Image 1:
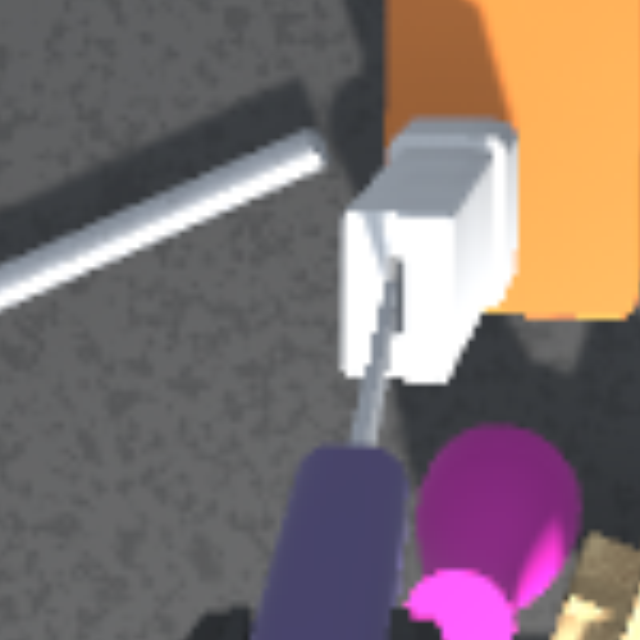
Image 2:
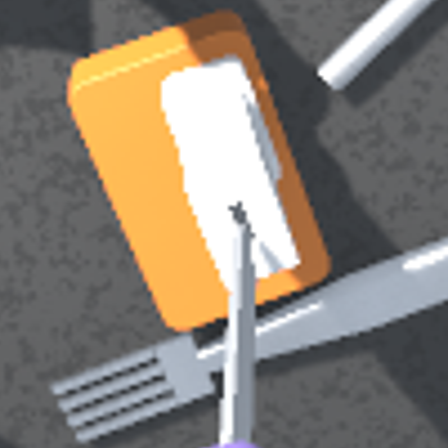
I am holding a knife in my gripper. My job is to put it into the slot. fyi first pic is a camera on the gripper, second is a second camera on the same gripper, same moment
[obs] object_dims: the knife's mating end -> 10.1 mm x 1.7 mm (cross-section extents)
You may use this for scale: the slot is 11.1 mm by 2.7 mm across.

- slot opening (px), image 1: [395, 296]
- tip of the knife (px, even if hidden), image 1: [391, 301]
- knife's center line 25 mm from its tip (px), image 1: [379, 363]
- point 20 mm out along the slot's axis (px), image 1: [364, 342]
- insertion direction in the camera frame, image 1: [0.17, -0.11, 0.98]
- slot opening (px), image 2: [244, 228]
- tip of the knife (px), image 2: [246, 235]
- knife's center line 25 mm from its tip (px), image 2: [242, 308]
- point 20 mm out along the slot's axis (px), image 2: [256, 279]
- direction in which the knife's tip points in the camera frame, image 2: [-0.02, -0.44, 0.90]
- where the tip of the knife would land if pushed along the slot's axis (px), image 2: [244, 228]
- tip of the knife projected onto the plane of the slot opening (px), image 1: [395, 295]

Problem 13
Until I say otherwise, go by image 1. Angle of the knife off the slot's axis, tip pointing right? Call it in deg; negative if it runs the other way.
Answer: -8
